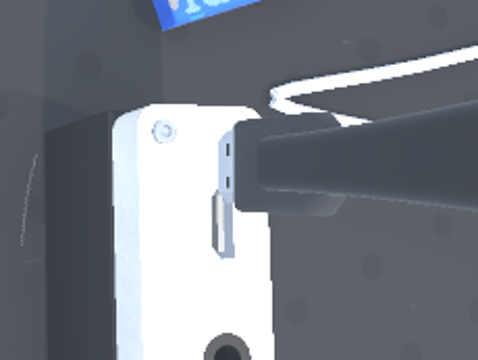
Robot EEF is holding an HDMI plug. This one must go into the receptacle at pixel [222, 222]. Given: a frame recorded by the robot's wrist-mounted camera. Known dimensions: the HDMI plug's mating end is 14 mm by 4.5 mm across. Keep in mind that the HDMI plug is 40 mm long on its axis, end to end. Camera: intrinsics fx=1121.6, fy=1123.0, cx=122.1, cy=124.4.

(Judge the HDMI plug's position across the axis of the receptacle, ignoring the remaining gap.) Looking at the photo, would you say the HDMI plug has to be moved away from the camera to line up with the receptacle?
Yes
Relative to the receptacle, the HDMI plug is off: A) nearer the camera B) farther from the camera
A
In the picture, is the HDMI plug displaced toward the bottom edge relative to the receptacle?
No
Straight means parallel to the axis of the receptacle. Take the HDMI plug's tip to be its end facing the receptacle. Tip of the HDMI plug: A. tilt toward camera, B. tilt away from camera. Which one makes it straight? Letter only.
A
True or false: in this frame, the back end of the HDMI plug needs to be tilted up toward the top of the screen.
True
